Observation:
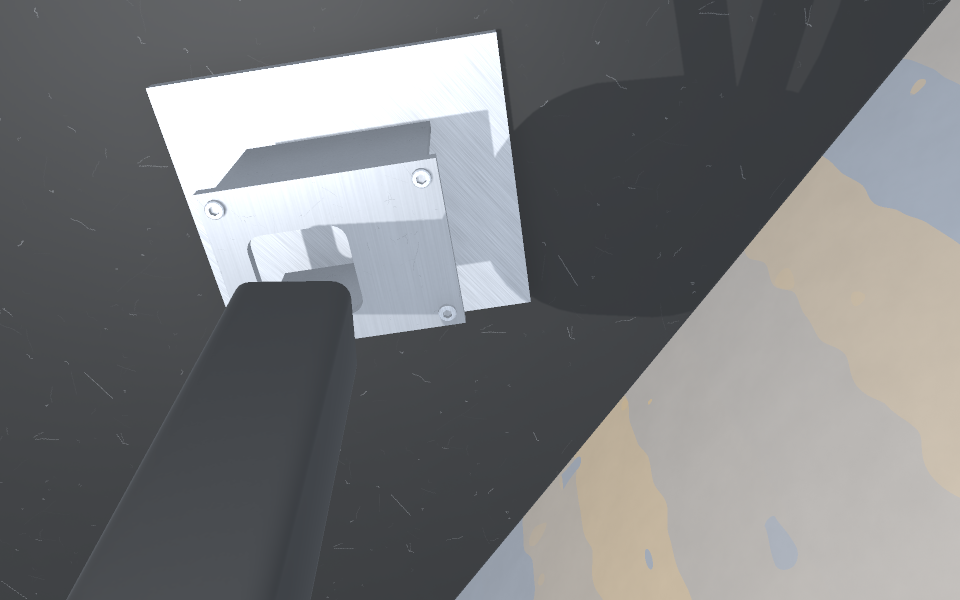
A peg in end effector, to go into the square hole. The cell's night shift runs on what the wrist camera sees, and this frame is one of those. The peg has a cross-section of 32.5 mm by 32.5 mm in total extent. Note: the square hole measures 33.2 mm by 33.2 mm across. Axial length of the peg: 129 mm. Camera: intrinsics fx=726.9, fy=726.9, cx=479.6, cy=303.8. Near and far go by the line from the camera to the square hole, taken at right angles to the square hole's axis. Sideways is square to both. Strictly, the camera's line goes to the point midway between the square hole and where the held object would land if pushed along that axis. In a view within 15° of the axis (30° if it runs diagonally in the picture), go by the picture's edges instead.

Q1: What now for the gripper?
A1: Turn the peg 9 degrees counterclockwise, as seen from its back end. Move the peg 3 mm left and 3 mm away from the camera. Then guide it straight in.
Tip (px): [297, 331]
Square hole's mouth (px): [306, 276]
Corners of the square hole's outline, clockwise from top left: [242, 238], [343, 223], [366, 311], [271, 325]
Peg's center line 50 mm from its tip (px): [257, 446]
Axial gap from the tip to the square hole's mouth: 38 mm
